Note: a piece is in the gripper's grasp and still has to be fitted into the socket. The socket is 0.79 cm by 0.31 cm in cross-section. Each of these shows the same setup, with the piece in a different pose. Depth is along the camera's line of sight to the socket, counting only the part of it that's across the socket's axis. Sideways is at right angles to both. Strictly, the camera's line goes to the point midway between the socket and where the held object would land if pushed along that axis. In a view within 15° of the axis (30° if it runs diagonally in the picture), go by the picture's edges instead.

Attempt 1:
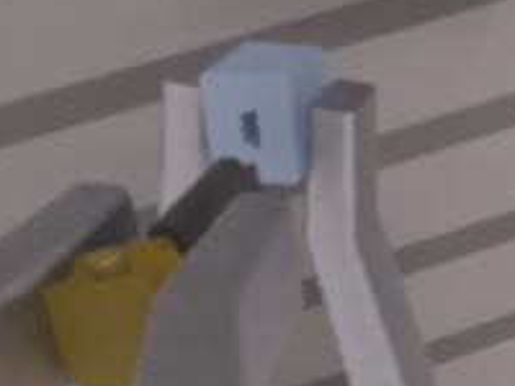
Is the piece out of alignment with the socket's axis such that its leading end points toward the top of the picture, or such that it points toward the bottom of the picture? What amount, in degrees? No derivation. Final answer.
up, 2°
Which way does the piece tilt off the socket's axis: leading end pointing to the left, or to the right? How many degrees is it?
right, 1°
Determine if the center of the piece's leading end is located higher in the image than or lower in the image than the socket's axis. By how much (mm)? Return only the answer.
lower, 7.2 mm
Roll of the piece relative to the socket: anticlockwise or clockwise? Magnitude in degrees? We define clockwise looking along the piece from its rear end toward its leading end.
anticlockwise, 7°
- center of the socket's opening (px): (250, 130)

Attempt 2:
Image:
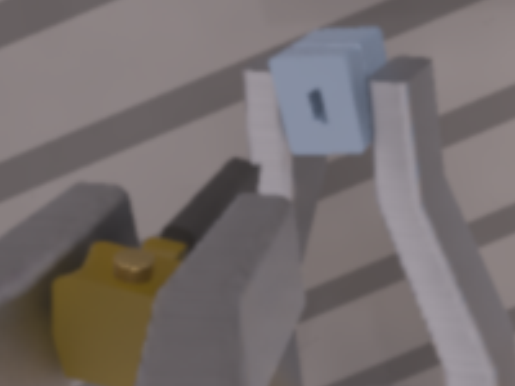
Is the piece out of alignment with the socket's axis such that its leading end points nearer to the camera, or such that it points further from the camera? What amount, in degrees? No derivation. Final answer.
further, 3°
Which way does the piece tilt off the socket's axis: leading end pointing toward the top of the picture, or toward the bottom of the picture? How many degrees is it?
up, 4°
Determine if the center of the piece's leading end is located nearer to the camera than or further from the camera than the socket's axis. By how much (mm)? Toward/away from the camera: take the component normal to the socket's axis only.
further, 4.4 mm
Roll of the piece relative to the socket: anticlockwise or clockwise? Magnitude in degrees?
clockwise, 21°
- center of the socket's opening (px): (317, 106)

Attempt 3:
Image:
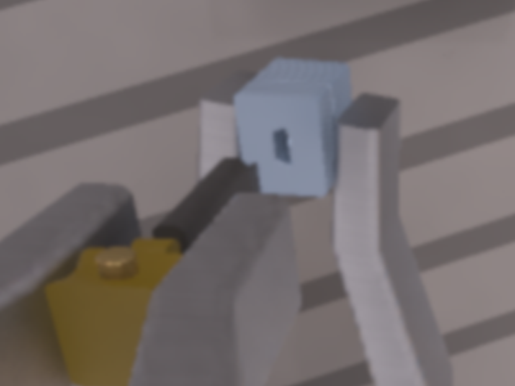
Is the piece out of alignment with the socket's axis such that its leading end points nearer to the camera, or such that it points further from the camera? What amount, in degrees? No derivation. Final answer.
0°
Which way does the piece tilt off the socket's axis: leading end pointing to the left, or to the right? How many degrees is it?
0°
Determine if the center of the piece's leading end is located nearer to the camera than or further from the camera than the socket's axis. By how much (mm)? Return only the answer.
0.0 mm
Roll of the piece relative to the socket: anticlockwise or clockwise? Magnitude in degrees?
0°
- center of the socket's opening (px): (281, 146)

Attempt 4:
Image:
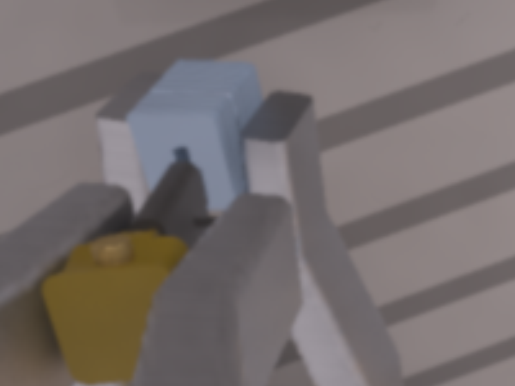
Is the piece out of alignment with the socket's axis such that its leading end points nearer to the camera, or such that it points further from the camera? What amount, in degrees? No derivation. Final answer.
further, 17°
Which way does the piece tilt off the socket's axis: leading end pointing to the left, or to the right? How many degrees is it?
left, 2°
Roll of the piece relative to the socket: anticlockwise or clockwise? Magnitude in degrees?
anticlockwise, 2°
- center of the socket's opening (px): (183, 164)

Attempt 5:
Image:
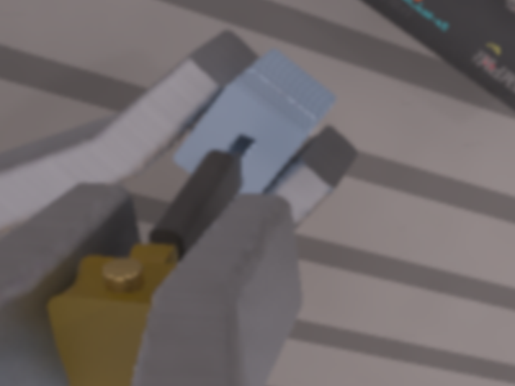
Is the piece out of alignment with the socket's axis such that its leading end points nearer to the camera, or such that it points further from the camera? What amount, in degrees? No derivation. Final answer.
nearer, 1°
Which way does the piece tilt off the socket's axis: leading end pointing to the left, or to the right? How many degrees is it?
left, 5°
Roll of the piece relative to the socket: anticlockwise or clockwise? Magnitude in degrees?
anticlockwise, 34°
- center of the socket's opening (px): (237, 149)

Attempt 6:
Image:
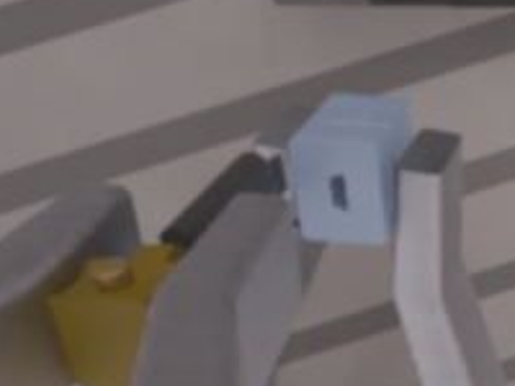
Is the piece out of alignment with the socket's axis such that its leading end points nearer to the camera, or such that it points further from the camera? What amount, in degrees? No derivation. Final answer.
nearer, 4°
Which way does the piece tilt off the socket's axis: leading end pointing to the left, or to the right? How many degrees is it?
right, 1°
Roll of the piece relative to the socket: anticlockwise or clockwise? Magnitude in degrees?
anticlockwise, 4°
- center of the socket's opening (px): (338, 193)

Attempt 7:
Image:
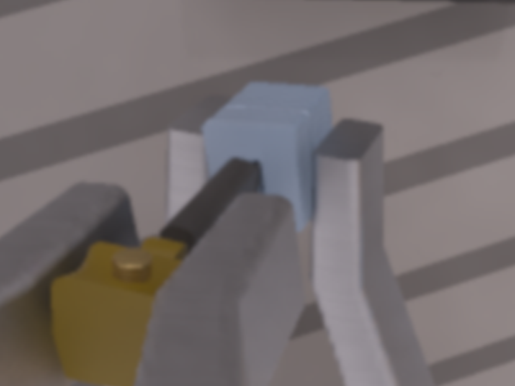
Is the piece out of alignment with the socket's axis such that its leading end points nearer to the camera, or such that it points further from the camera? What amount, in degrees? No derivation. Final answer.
0°
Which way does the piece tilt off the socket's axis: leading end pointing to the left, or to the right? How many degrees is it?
0°
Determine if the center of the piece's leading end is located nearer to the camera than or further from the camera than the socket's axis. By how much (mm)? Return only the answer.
nearer, 0.1 mm
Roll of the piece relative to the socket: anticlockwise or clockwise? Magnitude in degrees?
clockwise, 12°
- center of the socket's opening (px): (254, 179)
